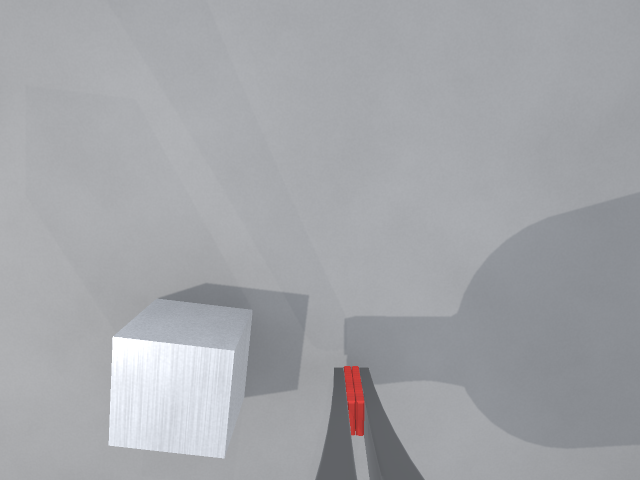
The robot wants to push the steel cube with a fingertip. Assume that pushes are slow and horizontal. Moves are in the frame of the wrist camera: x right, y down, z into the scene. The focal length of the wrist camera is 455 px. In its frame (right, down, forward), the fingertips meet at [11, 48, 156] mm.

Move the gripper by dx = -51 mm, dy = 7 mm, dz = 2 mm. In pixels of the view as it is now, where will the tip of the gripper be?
[204, 400]

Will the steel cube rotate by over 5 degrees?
Yes.
